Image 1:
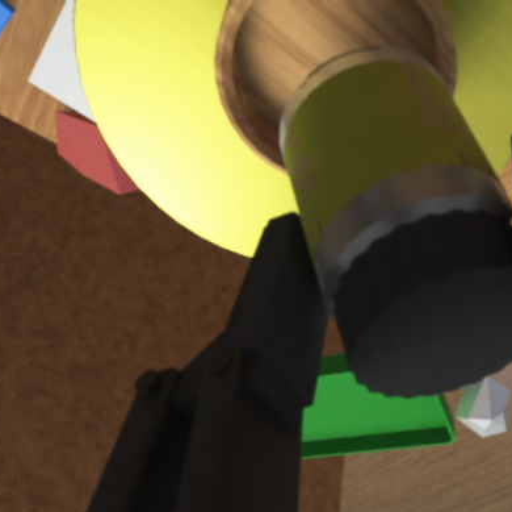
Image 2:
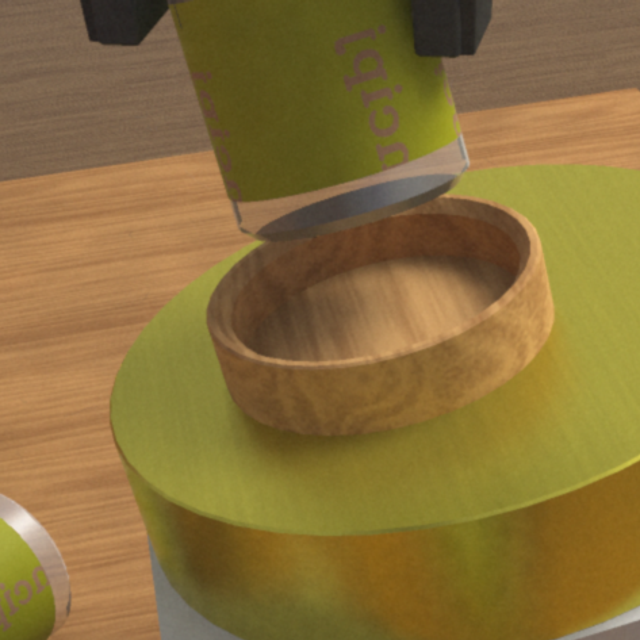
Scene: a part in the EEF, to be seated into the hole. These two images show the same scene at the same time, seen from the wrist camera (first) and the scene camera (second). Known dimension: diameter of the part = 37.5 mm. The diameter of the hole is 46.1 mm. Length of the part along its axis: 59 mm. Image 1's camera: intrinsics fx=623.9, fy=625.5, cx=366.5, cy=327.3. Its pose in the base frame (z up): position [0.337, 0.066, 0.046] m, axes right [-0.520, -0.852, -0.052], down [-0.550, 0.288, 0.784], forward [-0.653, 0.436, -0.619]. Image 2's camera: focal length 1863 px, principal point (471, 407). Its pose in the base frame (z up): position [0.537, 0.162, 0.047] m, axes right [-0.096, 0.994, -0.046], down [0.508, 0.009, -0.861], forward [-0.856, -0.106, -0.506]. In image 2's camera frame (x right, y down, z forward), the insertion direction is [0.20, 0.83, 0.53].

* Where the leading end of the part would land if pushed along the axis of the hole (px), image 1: (361, 106)
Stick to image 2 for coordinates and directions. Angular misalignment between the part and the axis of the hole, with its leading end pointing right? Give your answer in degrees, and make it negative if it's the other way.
1
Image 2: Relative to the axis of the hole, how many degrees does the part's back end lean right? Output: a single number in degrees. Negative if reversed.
-1
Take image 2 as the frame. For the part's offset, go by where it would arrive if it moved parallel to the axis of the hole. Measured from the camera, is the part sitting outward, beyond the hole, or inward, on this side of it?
Outward
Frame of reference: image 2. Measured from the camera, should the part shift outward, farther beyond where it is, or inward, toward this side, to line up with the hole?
Inward
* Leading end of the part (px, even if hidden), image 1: (363, 123)
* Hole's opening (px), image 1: (337, 82)
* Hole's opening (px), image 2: (371, 273)
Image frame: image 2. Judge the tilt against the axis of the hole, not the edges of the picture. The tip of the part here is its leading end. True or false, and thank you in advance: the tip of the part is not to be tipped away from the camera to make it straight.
False
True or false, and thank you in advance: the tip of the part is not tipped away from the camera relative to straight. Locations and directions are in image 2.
True
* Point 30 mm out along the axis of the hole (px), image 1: (340, 151)
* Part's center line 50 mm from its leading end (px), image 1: (437, 299)
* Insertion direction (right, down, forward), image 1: [-0.05, -0.70, 0.71]
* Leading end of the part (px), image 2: (357, 206)
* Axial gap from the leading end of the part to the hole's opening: 8 mm
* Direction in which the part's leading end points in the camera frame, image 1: [-0.26, -0.79, 0.56]
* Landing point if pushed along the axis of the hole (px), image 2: (368, 251)
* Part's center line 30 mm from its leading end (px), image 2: (302, 18)
